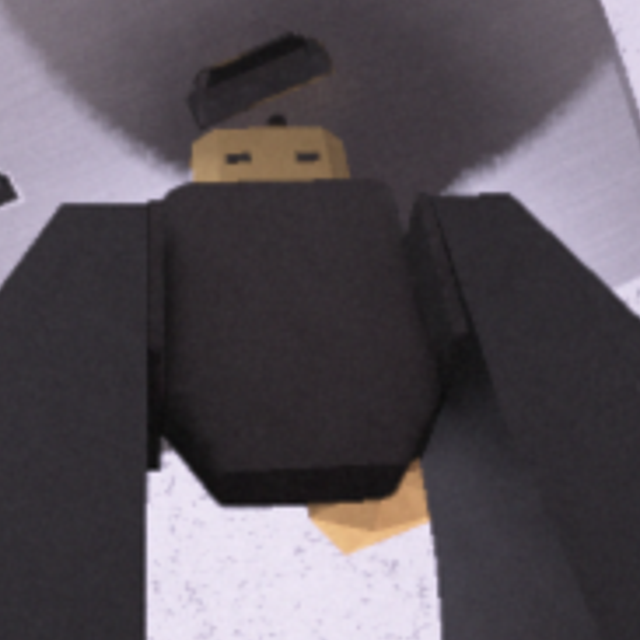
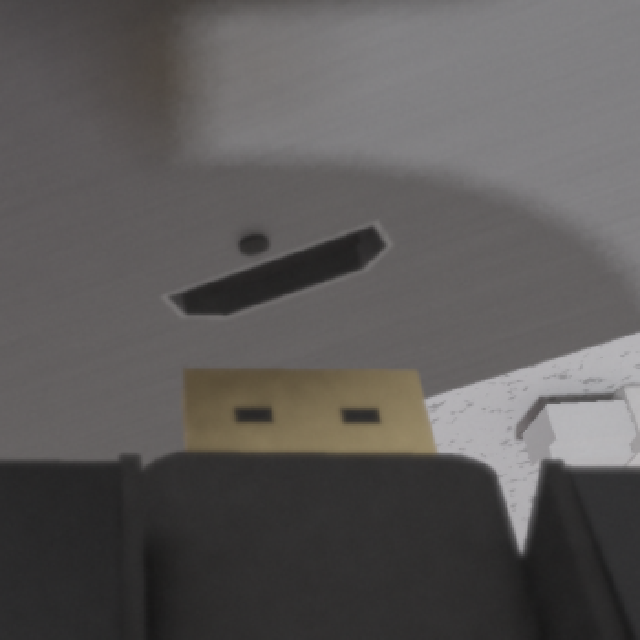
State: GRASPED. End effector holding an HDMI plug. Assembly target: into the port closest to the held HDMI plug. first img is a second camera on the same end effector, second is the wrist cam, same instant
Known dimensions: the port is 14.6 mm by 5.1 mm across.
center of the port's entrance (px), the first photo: (255, 77)
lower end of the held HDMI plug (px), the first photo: (267, 144)
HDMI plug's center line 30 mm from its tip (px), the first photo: (301, 417)
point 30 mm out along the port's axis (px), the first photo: (241, 190)
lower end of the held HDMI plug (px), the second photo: (296, 394)
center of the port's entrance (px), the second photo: (281, 276)
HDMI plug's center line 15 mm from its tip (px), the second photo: (326, 588)
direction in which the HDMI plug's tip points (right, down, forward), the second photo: [0.03, -0.52, 0.85]
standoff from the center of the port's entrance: 10.3 mm
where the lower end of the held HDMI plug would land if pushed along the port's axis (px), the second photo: (263, 251)
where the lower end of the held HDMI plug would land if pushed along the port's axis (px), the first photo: (269, 110)
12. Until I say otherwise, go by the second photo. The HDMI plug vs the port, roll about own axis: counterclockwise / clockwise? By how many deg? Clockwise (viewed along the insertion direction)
clockwise, 27 deg
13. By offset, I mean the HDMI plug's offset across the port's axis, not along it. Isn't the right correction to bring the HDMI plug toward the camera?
No
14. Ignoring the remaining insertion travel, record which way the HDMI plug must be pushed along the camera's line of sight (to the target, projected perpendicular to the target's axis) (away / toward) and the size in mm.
Away, 3.7 mm
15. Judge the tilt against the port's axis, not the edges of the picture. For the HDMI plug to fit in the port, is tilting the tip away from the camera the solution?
No
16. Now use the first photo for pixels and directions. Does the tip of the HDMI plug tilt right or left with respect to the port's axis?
left
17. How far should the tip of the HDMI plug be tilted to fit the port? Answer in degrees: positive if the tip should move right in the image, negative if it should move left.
+9°
